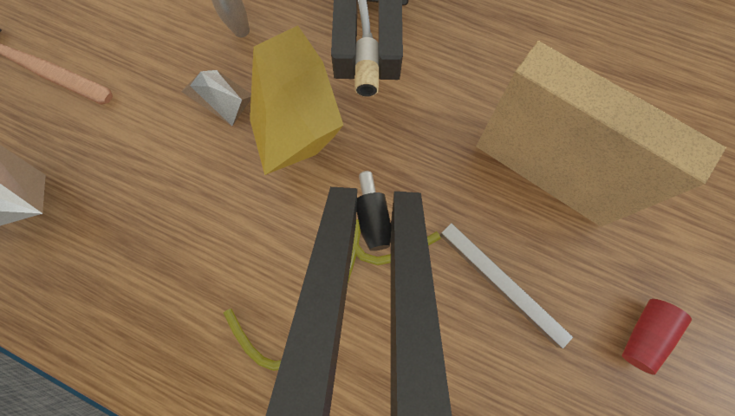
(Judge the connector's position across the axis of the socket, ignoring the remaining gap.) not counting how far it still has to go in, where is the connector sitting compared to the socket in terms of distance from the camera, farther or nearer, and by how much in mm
nearer, 3.1 mm
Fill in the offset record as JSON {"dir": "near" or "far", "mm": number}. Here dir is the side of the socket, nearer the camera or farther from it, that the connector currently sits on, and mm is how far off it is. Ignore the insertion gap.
{"dir": "near", "mm": 3.1}
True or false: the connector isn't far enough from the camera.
True
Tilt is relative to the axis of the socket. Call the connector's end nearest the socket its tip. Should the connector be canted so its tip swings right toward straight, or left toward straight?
Right
